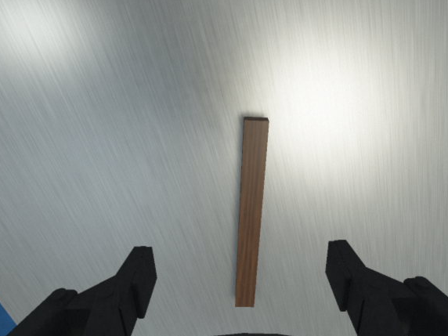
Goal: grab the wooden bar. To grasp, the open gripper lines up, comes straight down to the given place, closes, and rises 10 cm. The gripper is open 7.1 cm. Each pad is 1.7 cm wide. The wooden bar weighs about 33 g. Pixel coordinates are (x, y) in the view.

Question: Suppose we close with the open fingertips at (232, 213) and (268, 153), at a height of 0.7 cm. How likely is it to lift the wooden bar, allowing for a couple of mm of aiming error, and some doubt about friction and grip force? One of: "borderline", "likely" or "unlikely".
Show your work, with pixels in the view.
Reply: Way in: a finger hits the wooden bar at (266, 153).
Answer: unlikely
